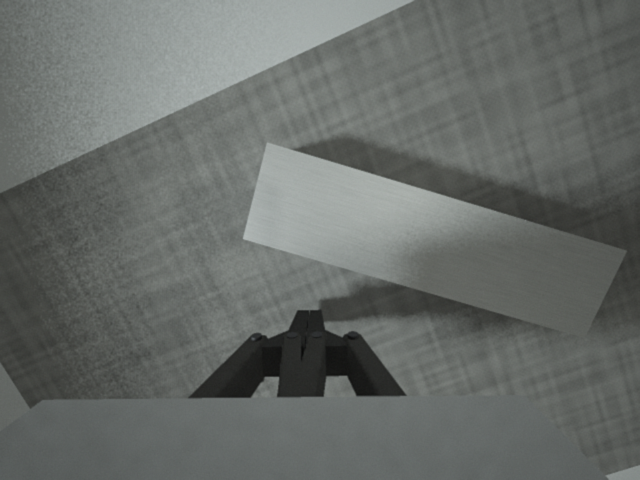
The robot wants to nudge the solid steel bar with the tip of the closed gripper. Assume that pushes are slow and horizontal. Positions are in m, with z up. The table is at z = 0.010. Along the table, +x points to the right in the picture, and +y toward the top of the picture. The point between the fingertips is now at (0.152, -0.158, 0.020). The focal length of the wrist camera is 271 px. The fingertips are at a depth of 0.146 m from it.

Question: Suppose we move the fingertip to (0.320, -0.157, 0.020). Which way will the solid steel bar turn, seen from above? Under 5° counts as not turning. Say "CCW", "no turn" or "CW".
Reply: no turn
